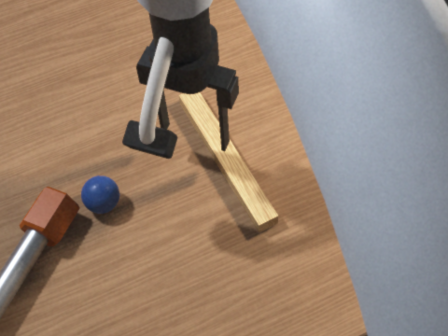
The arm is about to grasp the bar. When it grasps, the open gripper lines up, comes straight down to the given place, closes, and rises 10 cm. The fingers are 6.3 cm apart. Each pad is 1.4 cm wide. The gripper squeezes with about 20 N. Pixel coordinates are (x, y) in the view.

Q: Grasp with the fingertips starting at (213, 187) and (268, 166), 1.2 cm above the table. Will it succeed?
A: Yes.
